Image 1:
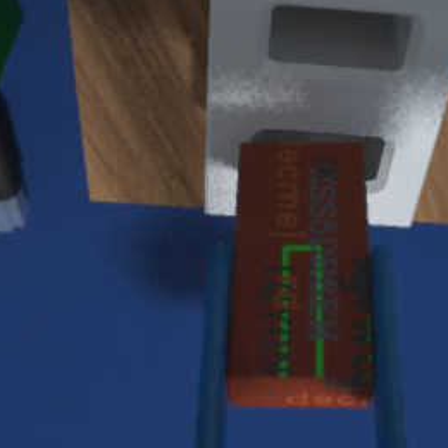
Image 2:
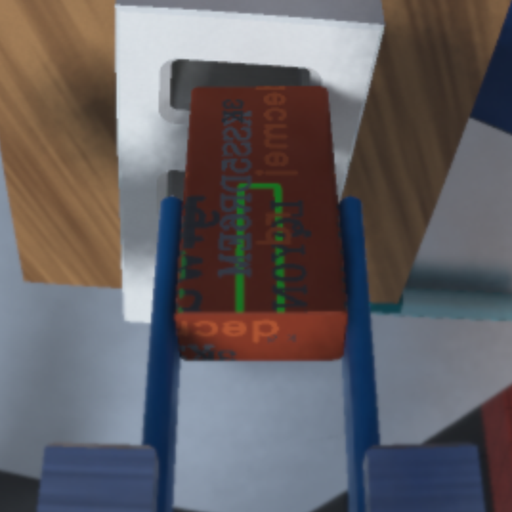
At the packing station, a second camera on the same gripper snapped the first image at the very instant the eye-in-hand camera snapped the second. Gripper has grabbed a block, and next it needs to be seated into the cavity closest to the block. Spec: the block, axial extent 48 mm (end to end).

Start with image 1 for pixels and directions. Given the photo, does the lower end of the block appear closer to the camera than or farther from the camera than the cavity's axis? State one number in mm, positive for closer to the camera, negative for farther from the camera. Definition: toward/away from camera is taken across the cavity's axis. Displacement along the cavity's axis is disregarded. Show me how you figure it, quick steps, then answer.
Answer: Image 1: leading end at (302, 160), cavity at (320, 162)
Image 2: leading end at (259, 111), cavity at (238, 96)
Let g be the gap along the axis, d the offset away from image 1's camera, and s the offset to the right in image 1
s ≈ -3.6 mm
In image 1 it looks -0.4 mm out along the axis: 0.71 g + 0.7 d + 0.01 s = -0.4
In image 2 it looks 2.5 mm out along the axis: 0.7 g - 0.71 d + 0.04 s = 2.5
Solving: g = 1.6 mm, d = -2.1 mm
Answer: 2.1

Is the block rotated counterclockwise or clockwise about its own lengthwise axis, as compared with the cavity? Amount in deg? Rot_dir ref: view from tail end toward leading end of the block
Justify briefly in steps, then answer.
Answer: Across its leading end, its midline runs from (241, 160) to (363, 161)
Matched to the cavity, that would run from (241, 156) to (362, 165)
So it's rolled about 6° counterclockwise
Answer: 6° counterclockwise

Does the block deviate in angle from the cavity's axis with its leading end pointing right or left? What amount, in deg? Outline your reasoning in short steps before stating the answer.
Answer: Leading end at (302, 160)
30 mm back along its center line: (301, 297)
If it were straight, that would be at (302, 289)
The difference has a component of 1.4 px left
At about 5.98 px/mm, that's 1.4 / 5.98 = 0.2 mm
Its tail end leans asin(0.2 / 30) = 0° that way
Answer: 0°

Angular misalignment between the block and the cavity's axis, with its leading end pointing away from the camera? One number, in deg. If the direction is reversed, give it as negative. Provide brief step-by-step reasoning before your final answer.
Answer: Leading end at (302, 160)
30 mm back along its center line: (301, 297)
If it were straight, that would be at (302, 289)
The difference has a component of 9.1 px farther from the camera
At about 3.49 px/mm, that's 9.1 / 3.49 = 2.6 mm
Its tail end leans asin(2.6 / 30) = 5° that way, so its leading end points closer to the camera
Answer: -5
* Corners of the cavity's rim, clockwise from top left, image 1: (260, 135), (387, 144), (376, 188), (256, 180)
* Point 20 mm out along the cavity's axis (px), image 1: (322, 243)
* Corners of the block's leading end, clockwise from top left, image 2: (191, 85), (328, 85), (325, 135), (194, 136)
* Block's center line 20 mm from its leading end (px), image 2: (260, 194)
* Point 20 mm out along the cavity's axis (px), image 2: (236, 185)
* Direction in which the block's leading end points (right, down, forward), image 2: [-0.01, -0.70, 0.71]
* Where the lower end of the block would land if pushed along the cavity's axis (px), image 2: (259, 104)
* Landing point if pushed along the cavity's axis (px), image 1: (302, 155)

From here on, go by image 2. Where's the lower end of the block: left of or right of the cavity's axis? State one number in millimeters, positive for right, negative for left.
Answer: 3.6

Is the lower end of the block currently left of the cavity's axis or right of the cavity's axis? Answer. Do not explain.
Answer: Right
